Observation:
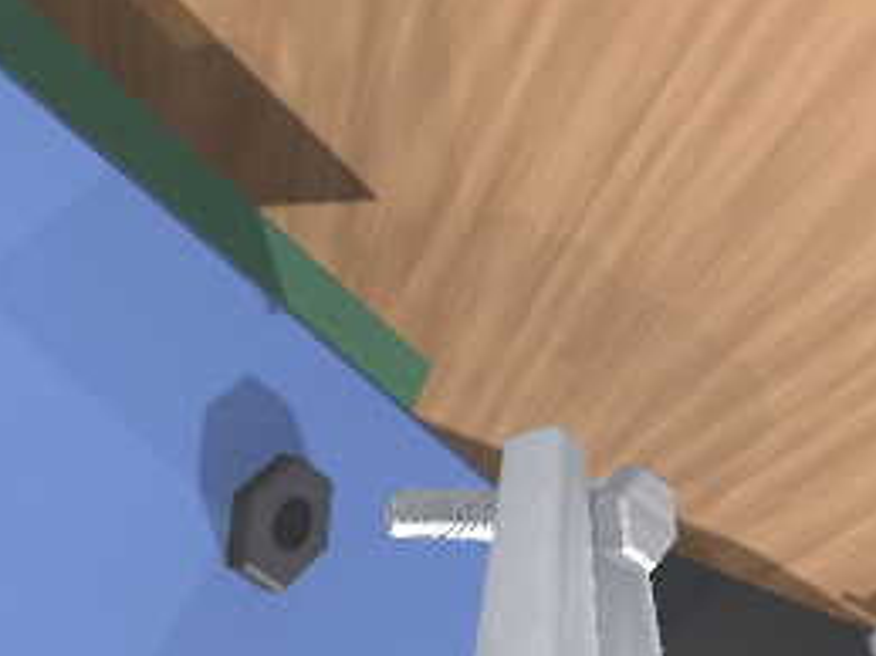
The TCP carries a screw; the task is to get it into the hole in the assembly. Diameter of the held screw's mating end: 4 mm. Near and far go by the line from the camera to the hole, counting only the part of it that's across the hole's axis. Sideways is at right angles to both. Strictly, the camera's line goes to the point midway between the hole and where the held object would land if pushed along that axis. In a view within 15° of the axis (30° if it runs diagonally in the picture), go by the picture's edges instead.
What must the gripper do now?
Tilt the screw's tail end 3 degrees down in the image and 8 degrees away from the camera, pivoting on its tip. Move the screw 2 mm down in the image and 9 mm toward the camera. Then push it straight in.
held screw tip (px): (401, 512)
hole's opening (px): (292, 523)
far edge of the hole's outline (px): (311, 526)
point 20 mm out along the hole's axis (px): (472, 548)
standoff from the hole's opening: 4 mm
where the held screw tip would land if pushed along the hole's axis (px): (372, 509)
